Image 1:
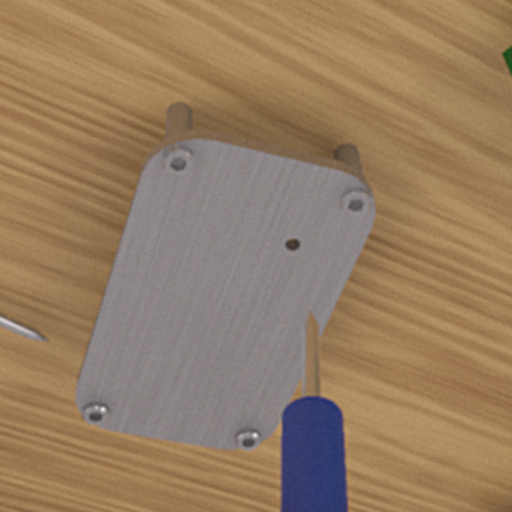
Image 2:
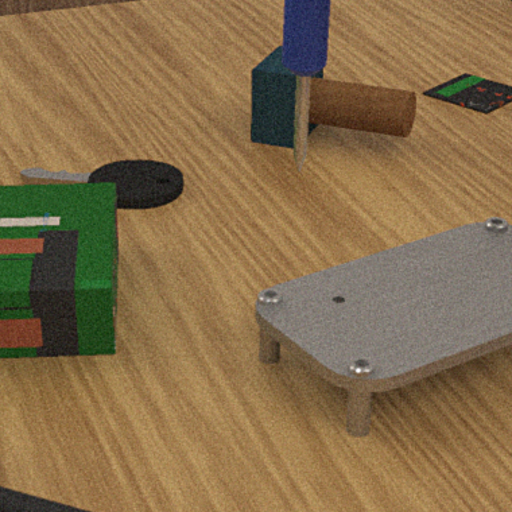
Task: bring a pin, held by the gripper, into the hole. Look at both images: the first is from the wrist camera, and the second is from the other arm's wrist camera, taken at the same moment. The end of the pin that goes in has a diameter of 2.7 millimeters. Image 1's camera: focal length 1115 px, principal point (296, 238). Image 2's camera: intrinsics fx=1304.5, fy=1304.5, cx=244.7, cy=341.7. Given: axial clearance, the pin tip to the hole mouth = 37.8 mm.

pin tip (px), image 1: (310, 311)
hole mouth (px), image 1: (292, 244)
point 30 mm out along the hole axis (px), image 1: (305, 352)
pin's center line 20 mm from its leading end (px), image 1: (312, 398)
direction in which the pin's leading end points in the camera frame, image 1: [0.00, -0.57, 0.82]
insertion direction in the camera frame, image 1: [-0.07, -0.62, 0.78]
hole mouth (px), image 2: (338, 299)
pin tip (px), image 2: (299, 171)
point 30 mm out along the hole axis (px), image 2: (344, 179)
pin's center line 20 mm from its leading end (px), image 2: (303, 81)
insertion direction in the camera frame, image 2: [0.00, 0.85, 0.53]
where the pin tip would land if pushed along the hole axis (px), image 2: (294, 329)
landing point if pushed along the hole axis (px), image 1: (293, 174)
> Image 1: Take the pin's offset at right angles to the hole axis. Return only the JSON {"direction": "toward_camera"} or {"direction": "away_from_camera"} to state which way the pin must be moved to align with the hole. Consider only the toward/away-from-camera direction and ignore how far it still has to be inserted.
{"direction": "away_from_camera"}
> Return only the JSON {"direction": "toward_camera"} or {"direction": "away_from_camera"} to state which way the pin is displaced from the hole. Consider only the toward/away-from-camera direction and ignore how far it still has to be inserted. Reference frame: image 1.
{"direction": "toward_camera"}
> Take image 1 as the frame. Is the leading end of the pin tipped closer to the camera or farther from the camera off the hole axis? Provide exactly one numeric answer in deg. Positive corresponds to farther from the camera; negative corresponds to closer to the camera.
4
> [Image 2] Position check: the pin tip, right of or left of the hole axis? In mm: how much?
9.6 mm left
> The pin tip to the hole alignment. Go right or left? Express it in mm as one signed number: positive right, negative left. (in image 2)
9.6
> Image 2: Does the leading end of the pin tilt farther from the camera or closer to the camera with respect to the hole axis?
farther
